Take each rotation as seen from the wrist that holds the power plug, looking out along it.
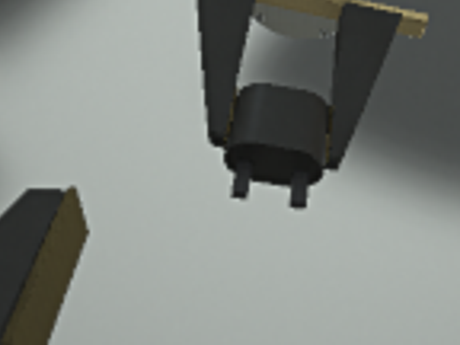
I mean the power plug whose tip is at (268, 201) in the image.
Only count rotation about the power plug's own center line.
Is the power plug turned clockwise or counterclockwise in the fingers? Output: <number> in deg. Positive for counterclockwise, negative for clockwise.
-2.7
